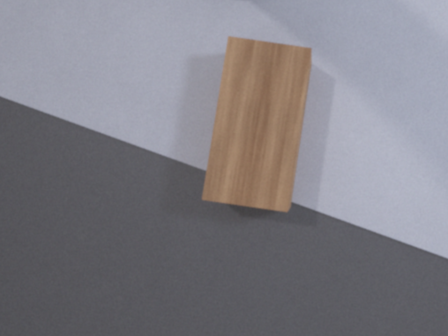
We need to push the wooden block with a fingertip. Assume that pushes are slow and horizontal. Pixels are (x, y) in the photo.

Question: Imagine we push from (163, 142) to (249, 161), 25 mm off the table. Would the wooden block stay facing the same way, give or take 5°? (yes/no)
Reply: no
